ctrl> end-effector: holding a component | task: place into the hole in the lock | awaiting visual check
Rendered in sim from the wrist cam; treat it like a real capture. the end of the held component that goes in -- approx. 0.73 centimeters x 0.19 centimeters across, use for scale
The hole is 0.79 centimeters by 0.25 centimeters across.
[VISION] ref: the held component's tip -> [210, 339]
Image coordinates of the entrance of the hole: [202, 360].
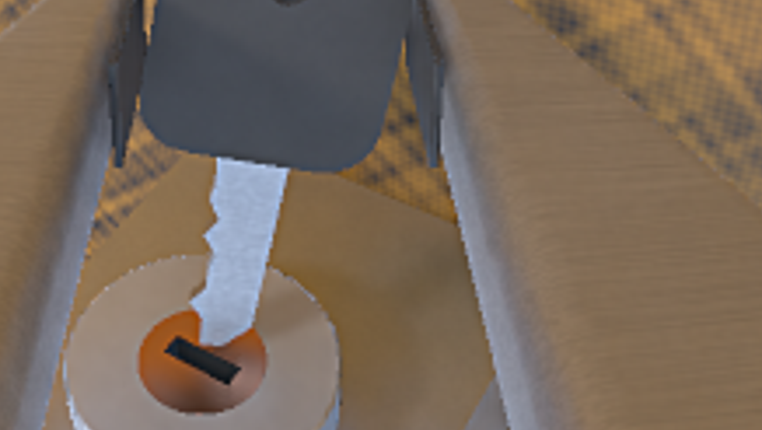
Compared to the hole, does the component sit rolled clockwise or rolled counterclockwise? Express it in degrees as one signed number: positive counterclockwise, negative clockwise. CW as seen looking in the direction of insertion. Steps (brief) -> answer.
Across its tip, its midline runs from [199, 337] to [221, 340]
Matched to the hole, that would run from [201, 334] to [219, 343]
So it's rolled about 31° counterclockwise
Answer: 31
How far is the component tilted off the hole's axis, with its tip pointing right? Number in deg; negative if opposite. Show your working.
Tip at [210, 339]
30 mm back along its center line: [266, 83]
If it were straight, that would be at [197, 148]
The difference has a component of 76.7 px right
At about 11.27 px/mm, that's 76.7 / 11.27 = 6.8 mm
Its back end leans asin(6.8 / 30) = 13° that way, so its tip points left
Answer: -13
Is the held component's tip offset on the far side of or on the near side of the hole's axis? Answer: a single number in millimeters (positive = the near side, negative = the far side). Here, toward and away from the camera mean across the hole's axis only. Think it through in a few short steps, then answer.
Tip at [210, 339], hole at [202, 360]
Gap along the axis ≈ 1.7 mm
Pushed straight in, it lands at [211, 348]
Its miss has a component of 11.7 px to the far side
Scale that way ≈ 7.96 px/mm
Offset = 11.7 / 7.96 = 1.5 mm
Answer: -1.5
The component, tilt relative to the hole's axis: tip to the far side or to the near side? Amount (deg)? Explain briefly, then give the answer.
Tip at [210, 339]
30 mm back along its center line: [266, 83]
If it were straight, that would be at [197, 148]
The difference has a component of 79.8 px to the far side
At about 8.12 px/mm, that's 79.8 / 8.12 = 9.8 mm
Its back end leans asin(9.8 / 30) = 19° that way, so its tip points to the near side
Answer: Near side, 19°
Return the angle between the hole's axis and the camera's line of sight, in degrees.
32°
